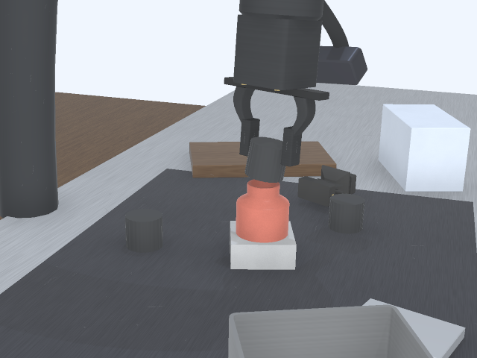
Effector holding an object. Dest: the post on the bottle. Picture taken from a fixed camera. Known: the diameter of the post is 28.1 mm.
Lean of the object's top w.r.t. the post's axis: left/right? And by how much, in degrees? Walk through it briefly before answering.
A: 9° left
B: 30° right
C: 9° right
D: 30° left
Lower end at (264, 175)
20 mm back along its center line: (268, 153)
If it were straight, that would be at (264, 153)
The difference has a component of 3.6 px right
At about 1.18 px/mm, that's 3.6 / 1.18 = 3.1 mm
Its top leans asin(3.1 / 20) = 9° that way, so its lower end points left
Answer: C
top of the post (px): (263, 183)
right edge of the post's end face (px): (279, 183)
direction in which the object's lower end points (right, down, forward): [-0.17, 0.93, 0.33]
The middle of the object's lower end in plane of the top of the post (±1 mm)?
no
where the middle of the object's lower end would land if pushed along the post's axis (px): (263, 183)
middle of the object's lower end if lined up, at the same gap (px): (263, 175)
